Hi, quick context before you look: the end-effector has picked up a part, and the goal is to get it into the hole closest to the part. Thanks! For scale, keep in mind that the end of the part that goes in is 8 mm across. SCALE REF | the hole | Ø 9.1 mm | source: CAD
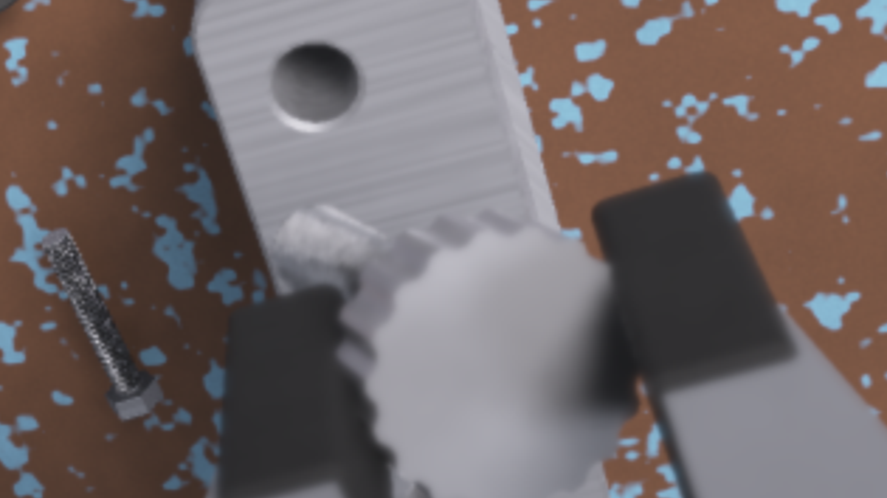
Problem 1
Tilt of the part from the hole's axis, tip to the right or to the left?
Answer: Left
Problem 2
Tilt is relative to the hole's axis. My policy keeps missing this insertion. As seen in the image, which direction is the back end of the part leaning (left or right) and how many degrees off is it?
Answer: Right, 18 degrees
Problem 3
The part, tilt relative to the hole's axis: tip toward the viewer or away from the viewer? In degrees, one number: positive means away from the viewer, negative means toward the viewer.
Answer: +17
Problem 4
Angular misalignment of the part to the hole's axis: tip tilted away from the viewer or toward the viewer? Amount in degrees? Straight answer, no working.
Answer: 17 degrees away
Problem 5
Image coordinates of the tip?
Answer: (314, 249)
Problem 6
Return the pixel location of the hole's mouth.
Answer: (314, 86)
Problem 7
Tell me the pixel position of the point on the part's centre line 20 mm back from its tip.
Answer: (399, 303)
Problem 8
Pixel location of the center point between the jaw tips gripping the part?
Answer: (484, 307)
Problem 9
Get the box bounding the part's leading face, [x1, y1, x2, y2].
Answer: [271, 205, 356, 292]
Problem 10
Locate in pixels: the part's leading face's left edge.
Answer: (271, 251)
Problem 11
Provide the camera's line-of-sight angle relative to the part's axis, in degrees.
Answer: 22
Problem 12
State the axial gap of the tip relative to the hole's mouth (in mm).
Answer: 35
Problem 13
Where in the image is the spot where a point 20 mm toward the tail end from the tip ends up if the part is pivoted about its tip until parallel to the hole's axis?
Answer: (313, 376)
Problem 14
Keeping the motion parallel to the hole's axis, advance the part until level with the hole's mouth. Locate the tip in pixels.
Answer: (314, 87)
